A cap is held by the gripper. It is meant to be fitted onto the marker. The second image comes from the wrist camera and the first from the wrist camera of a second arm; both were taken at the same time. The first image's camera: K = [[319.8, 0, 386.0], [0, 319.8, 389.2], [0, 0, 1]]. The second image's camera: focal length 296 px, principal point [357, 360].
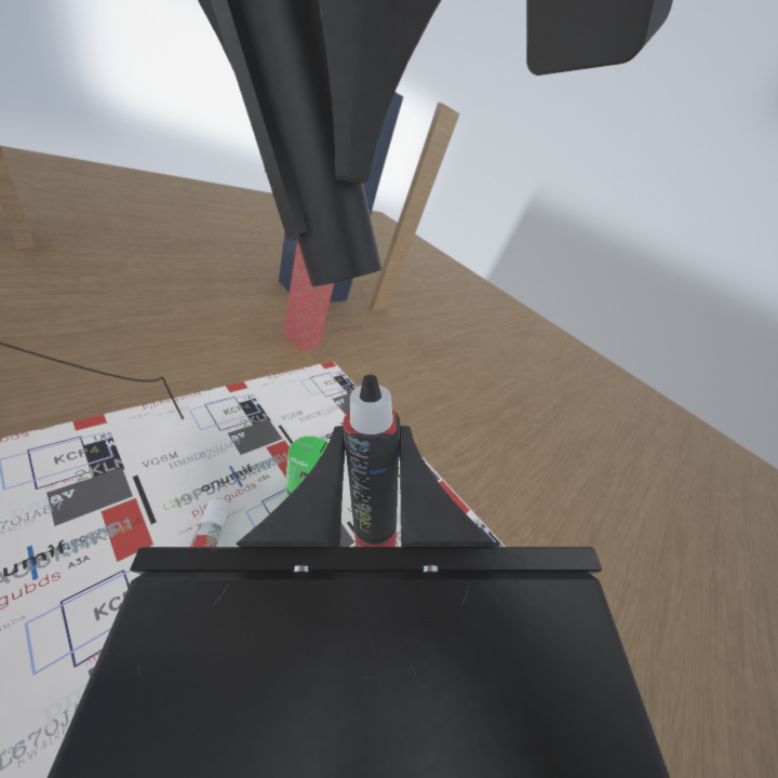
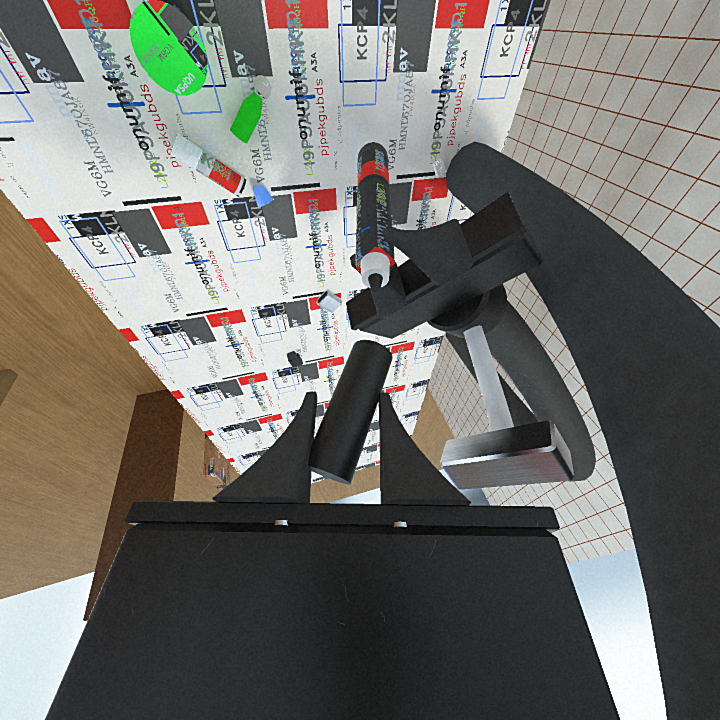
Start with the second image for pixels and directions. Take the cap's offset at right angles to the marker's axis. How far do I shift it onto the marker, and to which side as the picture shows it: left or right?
1.8 mm to the right
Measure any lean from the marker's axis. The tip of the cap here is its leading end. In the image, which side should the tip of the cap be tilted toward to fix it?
Left
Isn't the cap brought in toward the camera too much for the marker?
No
